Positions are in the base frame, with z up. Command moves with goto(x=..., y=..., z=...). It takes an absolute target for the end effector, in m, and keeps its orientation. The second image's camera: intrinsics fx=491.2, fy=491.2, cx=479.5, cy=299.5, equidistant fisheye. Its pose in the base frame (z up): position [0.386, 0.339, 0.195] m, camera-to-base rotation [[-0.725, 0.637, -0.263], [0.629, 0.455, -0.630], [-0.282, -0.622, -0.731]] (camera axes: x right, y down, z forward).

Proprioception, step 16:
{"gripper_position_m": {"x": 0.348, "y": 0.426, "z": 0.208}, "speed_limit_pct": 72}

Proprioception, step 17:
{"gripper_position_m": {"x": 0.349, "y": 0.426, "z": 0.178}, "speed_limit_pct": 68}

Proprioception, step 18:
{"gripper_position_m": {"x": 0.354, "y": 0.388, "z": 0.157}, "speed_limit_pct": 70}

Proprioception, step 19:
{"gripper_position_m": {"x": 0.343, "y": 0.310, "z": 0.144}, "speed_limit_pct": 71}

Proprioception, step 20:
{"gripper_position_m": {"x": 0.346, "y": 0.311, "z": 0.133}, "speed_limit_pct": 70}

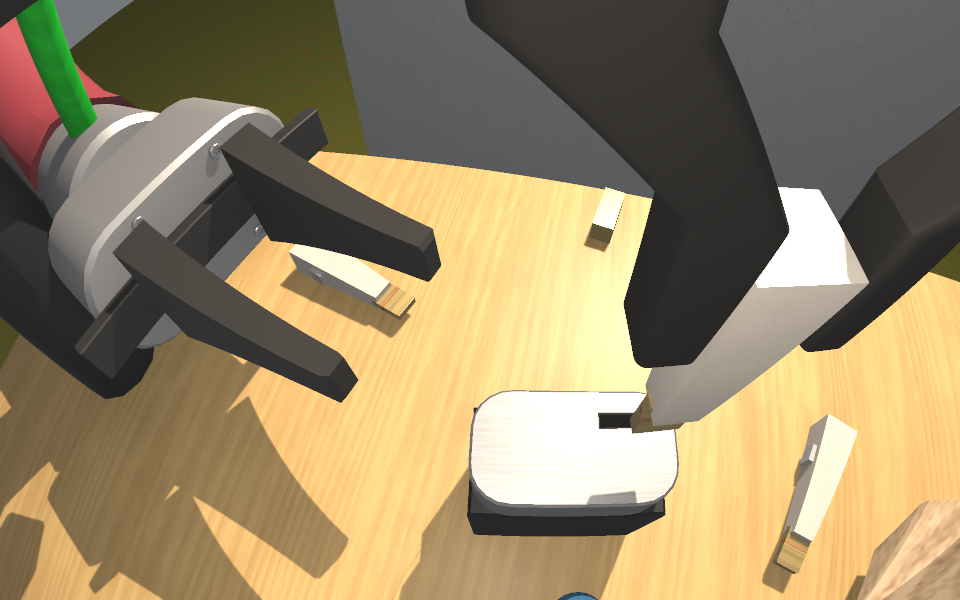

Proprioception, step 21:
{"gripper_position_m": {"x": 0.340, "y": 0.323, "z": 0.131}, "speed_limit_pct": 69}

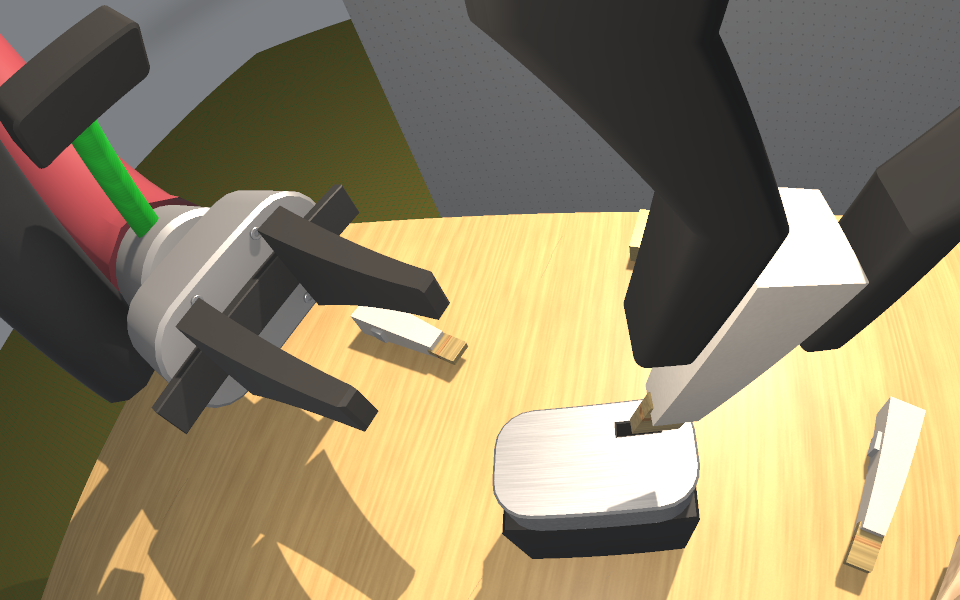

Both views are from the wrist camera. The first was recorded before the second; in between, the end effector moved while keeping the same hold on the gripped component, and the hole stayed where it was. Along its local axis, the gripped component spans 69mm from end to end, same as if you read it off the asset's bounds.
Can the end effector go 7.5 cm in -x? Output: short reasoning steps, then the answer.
Now at {"x": 0.340, "y": 0.323, "z": 0.131}
Move by {"x": -0.075, "y": 0.000, "z": 0.000}
x: 0.340 - 0.075 = 0.265
y: 0.323 + 0.000 = 0.323
z: 0.131 + 0.000 = 0.131
Final answer: goto(x=0.265, y=0.323, z=0.131)

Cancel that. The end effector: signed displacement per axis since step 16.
{"x": -0.008, "y": -0.103, "z": -0.077}
